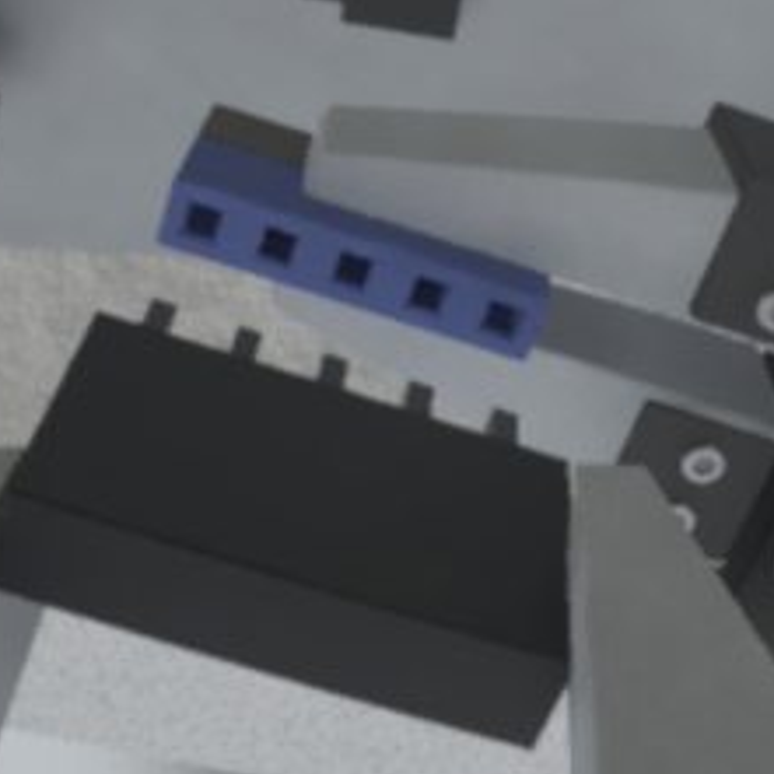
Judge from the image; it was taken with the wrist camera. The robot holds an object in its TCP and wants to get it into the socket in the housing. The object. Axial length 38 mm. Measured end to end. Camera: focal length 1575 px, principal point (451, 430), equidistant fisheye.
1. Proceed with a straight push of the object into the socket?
Yes. It's lined up and straight, so slide it straight in.
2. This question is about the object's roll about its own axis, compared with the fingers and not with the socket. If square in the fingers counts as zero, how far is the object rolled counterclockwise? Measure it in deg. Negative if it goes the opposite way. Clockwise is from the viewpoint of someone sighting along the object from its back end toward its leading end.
-19
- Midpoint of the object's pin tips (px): (332, 367)
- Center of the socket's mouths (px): (352, 271)
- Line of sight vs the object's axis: 29 degrees
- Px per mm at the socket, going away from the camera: 9.0
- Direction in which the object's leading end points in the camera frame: [0.04, -0.51, 0.86]
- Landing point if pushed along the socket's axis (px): (353, 271)
